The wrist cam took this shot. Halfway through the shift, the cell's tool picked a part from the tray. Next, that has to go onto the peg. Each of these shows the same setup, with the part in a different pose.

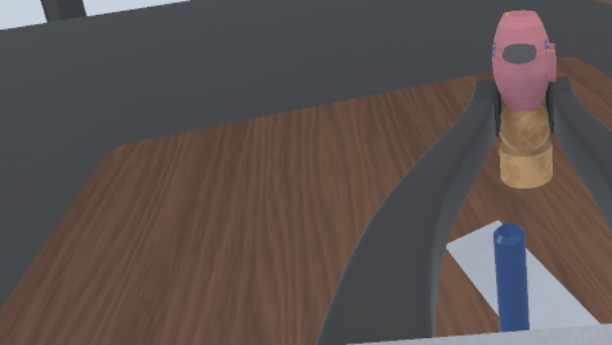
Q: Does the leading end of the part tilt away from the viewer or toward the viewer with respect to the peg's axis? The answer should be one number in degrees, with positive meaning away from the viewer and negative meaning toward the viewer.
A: -5
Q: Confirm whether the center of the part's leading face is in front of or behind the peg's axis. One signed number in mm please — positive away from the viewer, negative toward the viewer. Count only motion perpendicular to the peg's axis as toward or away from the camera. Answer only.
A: 12.6
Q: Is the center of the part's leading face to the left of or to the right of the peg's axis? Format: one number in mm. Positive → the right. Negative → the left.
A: 6.3
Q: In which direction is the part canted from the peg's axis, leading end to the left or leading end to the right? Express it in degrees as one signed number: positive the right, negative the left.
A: 0
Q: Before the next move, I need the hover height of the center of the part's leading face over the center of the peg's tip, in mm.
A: 9.4

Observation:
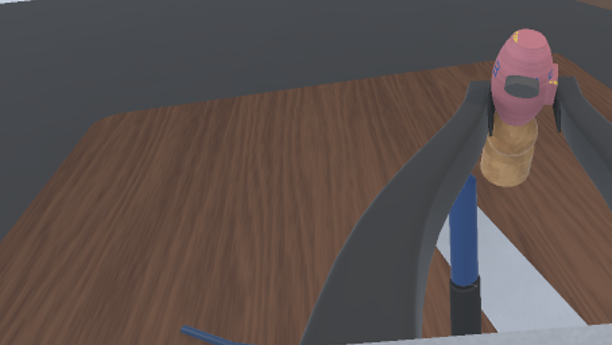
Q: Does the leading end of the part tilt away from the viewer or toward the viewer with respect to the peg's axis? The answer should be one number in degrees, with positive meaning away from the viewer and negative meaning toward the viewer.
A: 17
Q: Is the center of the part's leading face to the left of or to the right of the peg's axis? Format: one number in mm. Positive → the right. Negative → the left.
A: 14.1
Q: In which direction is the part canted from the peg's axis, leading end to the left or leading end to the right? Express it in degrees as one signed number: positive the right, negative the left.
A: -7
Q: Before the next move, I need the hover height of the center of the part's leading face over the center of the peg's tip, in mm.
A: 3.0
